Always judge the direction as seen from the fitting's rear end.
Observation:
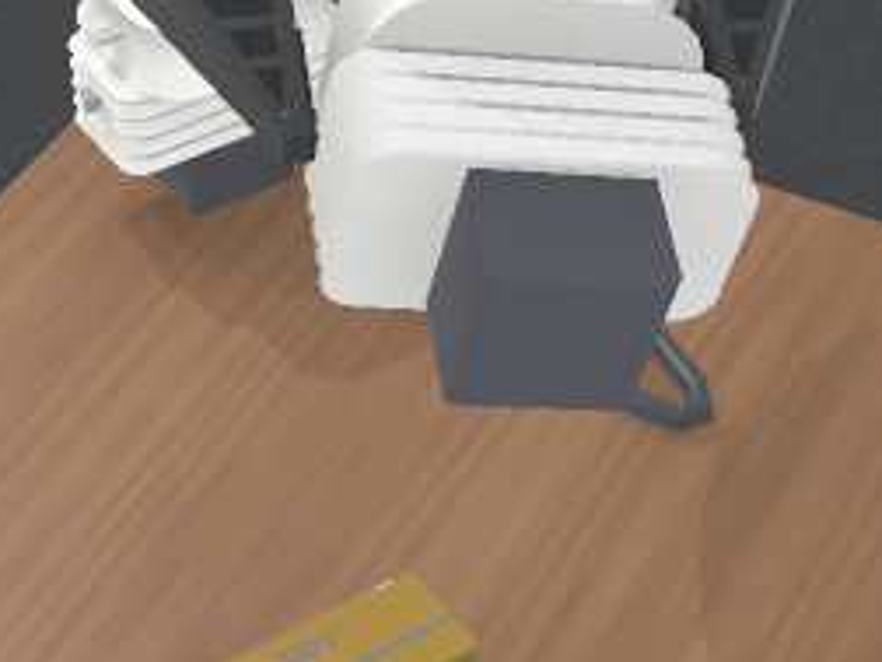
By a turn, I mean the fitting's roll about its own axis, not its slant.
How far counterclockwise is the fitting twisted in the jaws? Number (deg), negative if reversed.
11
